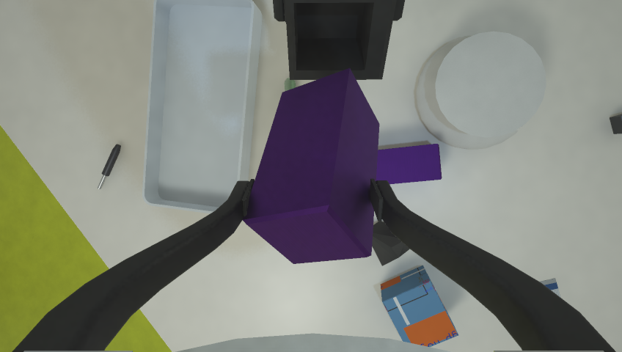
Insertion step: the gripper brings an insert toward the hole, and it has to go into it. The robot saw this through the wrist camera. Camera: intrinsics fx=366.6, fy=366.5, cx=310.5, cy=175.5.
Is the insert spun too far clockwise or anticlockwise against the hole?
anticlockwise

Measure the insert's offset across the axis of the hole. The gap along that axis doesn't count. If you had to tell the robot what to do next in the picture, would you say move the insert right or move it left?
I'd say move it right.

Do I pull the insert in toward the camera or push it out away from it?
Pull it in toward the camera, 14 mm.

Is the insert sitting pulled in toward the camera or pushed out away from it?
Pushed out away from the camera, 14 mm.

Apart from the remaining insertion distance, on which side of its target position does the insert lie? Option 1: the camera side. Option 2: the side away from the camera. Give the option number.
2

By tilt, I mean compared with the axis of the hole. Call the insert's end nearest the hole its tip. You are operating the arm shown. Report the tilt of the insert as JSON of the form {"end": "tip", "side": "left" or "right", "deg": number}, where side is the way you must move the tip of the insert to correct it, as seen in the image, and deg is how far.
{"end": "tip", "side": "left", "deg": 9}

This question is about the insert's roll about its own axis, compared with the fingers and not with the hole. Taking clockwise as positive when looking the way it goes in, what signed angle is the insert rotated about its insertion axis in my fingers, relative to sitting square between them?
-29°
